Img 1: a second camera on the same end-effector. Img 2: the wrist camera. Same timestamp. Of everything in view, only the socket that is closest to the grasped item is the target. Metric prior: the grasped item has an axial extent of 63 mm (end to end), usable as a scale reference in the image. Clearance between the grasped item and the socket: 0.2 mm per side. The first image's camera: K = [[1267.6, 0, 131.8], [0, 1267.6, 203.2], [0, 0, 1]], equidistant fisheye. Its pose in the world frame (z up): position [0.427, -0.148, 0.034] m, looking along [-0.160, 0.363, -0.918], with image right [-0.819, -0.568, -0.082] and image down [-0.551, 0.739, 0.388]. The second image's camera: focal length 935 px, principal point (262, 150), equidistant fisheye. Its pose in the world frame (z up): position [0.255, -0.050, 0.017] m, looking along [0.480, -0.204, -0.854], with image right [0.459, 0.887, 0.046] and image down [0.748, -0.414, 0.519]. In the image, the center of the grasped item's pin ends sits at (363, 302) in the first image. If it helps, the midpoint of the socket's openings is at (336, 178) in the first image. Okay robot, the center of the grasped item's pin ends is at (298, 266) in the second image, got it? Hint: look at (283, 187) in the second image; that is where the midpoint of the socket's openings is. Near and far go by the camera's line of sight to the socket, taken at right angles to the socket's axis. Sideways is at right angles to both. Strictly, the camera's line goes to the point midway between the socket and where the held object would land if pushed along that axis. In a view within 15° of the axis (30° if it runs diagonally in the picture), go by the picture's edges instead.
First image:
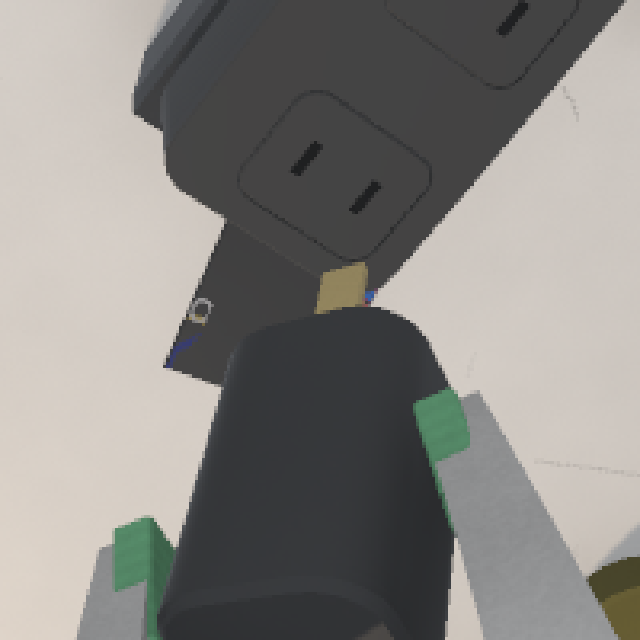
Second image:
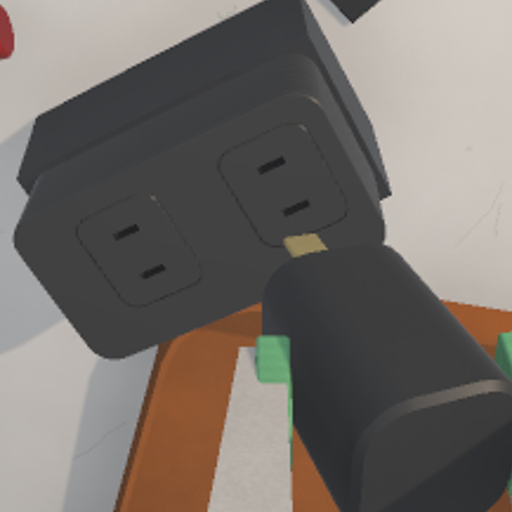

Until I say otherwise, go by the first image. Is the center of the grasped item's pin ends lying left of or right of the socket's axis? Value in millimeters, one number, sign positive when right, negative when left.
-2.0
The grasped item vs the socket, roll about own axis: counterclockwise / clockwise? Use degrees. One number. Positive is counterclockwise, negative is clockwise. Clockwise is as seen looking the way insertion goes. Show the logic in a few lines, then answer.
Across its tip, its midline runs from (343, 307) to (383, 297)
Matched to the socket, that would run from (349, 314) to (377, 290)
So it's rolled about 27° clockwise
Answer: -27
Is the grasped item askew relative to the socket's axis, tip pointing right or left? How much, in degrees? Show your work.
Tip at (363, 302)
50 mm back along its center line: (314, 580)
If it were straight, that would be at (431, 531)
The difference has a component of 128.0 px left
At about 8.85 px/mm, that's 128.0 / 8.85 = 14.5 mm
Its rear end leans asin(14.5 / 50) = 17° that way, so its tip points right
Answer: right, 17 deg
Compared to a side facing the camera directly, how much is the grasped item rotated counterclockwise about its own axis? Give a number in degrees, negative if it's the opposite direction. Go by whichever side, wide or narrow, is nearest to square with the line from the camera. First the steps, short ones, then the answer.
Across its tip, its midline runs from (343, 307) to (383, 297)
Square to the camera, that would run from (341, 299) to (384, 306)
So it's rolled about 29° counterclockwise
Answer: 29
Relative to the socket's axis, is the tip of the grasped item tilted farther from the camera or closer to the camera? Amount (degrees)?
closer, 5 deg
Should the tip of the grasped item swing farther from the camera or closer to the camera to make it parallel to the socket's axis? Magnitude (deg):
farther, 5 deg
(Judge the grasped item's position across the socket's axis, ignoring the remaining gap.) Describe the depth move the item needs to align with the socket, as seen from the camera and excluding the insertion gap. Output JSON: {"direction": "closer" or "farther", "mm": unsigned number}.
{"direction": "closer", "mm": 2.1}
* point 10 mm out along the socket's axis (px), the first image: (345, 204)
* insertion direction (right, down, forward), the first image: [0.00, -0.44, 0.90]
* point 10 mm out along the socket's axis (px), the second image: (284, 208)
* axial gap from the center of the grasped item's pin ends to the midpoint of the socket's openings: 36.2 mm
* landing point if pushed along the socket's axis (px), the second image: (293, 180)
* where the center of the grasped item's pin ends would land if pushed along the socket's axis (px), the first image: (328, 193)
